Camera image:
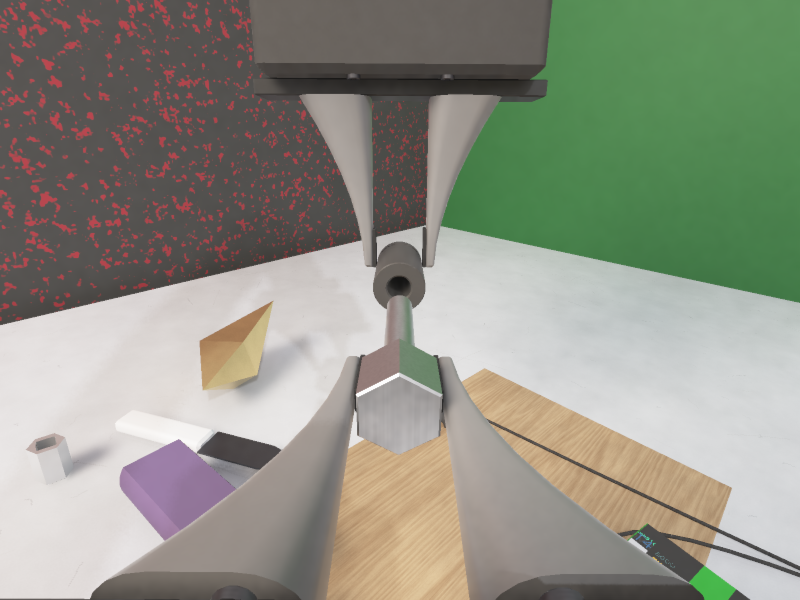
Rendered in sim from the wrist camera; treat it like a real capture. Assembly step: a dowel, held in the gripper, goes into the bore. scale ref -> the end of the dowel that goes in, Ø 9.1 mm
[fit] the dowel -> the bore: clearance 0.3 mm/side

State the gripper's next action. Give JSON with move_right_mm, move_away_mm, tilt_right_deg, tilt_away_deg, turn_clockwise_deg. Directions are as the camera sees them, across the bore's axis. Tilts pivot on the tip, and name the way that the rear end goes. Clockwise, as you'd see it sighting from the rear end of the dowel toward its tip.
{"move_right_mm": -0.2, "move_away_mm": -0.1, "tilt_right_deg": 0, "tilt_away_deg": 0, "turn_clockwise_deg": 0}
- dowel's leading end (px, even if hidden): (399, 305)
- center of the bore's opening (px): (399, 288)
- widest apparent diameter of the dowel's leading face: 18 px
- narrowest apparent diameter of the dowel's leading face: 17 px
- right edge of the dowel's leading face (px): (408, 305)
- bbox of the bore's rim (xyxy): [387, 276, 411, 299]
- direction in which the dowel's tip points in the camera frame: [0.00, -0.35, 0.94]
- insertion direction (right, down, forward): [0.00, -0.35, 0.94]
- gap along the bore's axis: 19.3 mm
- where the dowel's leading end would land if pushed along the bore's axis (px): (399, 288)
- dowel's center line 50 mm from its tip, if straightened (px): (399, 378)
